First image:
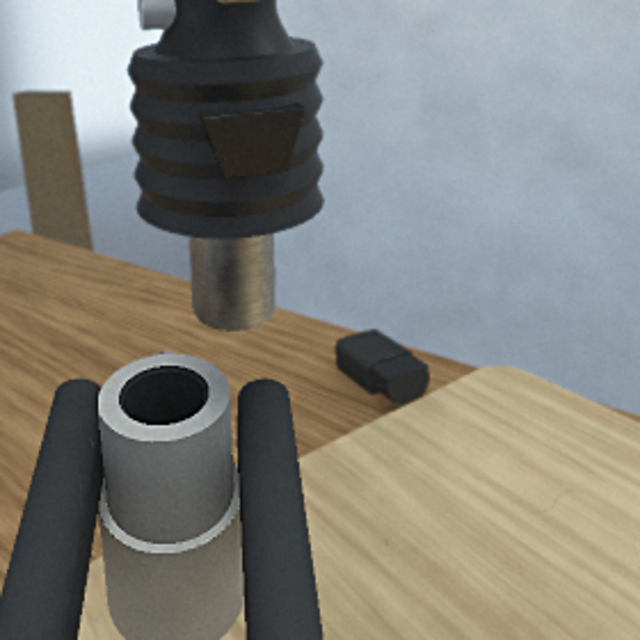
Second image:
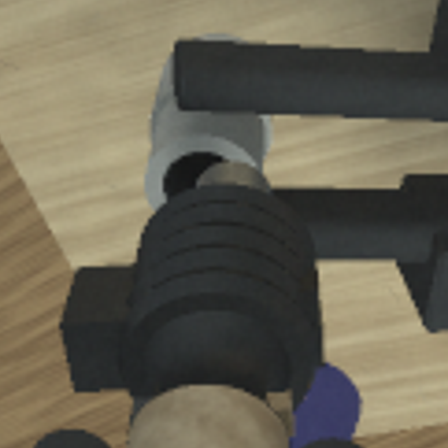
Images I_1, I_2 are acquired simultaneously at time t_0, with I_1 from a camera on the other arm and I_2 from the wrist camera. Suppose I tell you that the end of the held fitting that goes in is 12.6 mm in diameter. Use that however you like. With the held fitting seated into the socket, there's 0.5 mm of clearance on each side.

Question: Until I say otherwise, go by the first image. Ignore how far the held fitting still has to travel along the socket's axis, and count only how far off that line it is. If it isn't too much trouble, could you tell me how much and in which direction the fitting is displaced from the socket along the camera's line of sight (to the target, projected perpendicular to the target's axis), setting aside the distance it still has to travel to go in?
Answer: 5.7 mm toward the camera
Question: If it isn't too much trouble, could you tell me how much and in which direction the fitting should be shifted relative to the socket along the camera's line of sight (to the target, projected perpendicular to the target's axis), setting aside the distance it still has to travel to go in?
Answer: 5.7 mm away from the camera
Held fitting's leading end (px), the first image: (234, 308)
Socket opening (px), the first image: (164, 393)
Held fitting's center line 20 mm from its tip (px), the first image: (229, 184)
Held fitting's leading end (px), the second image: (233, 191)
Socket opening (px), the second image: (203, 186)
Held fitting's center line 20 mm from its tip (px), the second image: (225, 270)
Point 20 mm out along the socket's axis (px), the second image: (193, 254)
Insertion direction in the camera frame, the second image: [0.01, -0.38, 0.93]
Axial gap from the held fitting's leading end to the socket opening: 18.1 mm
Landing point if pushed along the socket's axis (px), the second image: (239, 134)
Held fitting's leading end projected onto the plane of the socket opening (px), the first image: (238, 412)
